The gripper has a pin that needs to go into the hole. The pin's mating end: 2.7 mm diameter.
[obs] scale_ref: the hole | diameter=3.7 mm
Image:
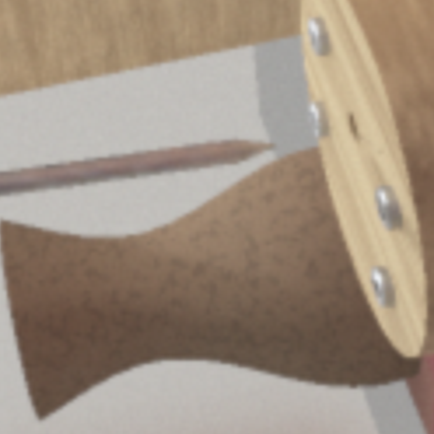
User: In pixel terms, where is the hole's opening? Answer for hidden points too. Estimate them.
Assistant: (353,129)
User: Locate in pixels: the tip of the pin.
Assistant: (274,145)
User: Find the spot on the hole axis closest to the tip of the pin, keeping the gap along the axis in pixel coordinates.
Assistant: (271,145)
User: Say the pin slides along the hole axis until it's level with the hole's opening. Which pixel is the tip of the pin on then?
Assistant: (357,130)
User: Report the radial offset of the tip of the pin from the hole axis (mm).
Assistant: 2.4 mm
